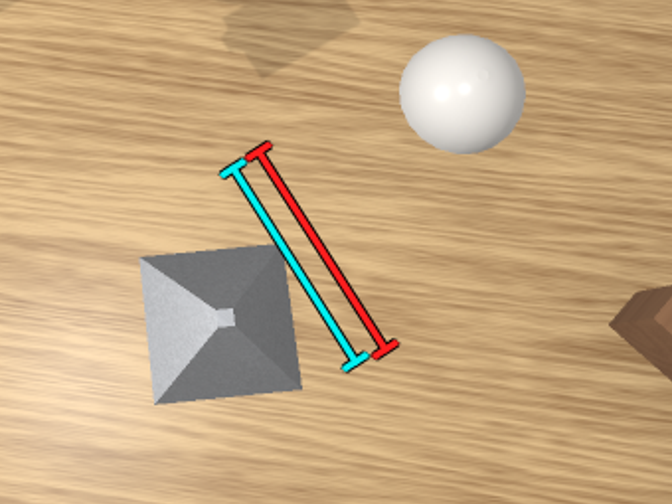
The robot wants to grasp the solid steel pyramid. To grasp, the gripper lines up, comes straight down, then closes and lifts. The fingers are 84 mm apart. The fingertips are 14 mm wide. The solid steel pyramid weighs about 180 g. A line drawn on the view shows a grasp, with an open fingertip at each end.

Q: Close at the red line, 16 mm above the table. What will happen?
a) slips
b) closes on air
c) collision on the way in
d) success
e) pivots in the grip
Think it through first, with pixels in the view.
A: Open fingertips: (258, 151) and (385, 349)
Way in: clear.
Between the pads: nothing. They close 26 mm to the side of it.
Answer: b
